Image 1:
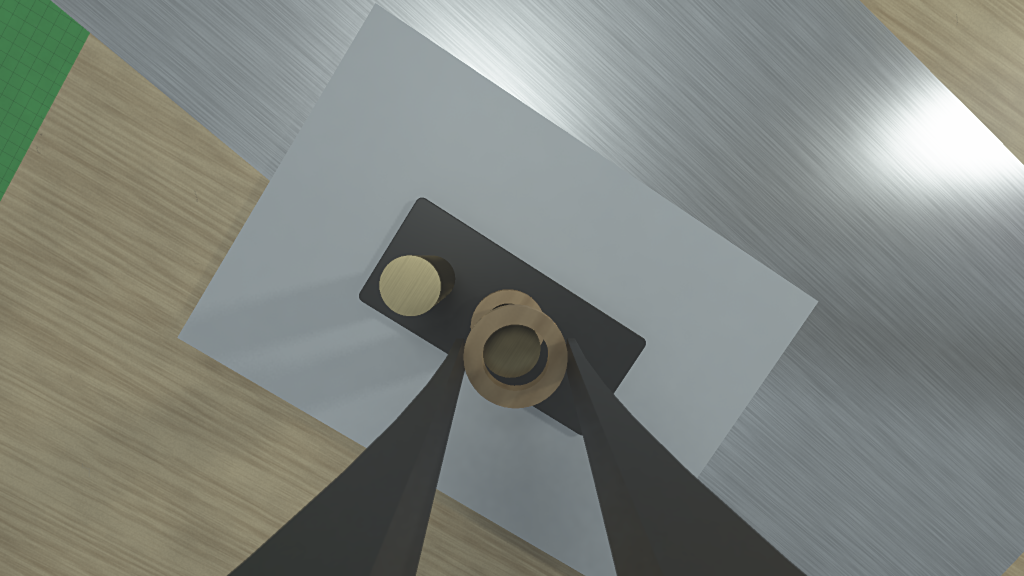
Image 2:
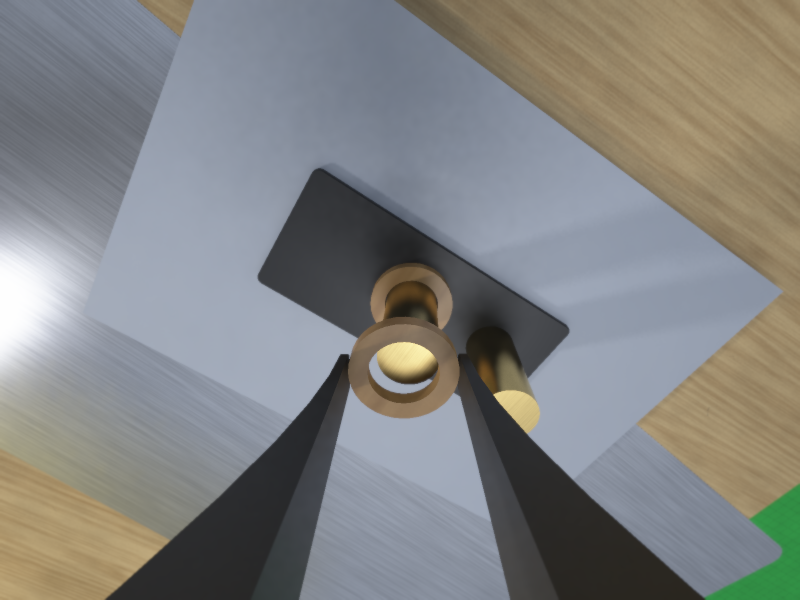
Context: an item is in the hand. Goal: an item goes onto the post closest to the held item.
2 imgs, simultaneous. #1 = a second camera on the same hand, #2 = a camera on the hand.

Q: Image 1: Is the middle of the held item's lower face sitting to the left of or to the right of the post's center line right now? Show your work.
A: Leading end at [515, 353], post at [510, 348]
Gap along the axis ≈ 4.5 mm
Pushed straight on, it lands at [514, 350]
Its miss has a component of 4.1 px right
Scale that way ≈ 3.16 px/mm
Offset = 4.1 / 3.16 = 1.3 mm
Final answer: right
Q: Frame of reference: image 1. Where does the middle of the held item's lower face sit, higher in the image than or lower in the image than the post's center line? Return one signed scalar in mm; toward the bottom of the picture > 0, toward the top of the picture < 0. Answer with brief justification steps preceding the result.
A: Leading end at [515, 353], post at [510, 348]
Gap along the axis ≈ 4.5 mm
Pushed straight on, it lands at [514, 350]
Its miss has a component of 1.9 px toward the bottom of the picture
Scale that way ≈ 3.11 px/mm
Offset = 1.9 / 3.11 = 0.6 mm
Final answer: 0.6
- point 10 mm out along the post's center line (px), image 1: [511, 356]
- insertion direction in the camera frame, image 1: [-0.03, -0.08, 1.00]
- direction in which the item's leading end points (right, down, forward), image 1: [0.01, -0.08, 1.00]
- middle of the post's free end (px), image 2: [408, 358]
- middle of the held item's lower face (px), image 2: [403, 364]
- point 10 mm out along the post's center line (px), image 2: [407, 377]
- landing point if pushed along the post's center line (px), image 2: [404, 356]
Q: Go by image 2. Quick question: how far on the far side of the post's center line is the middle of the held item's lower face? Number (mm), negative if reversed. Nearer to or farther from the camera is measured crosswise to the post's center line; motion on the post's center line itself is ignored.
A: -0.5
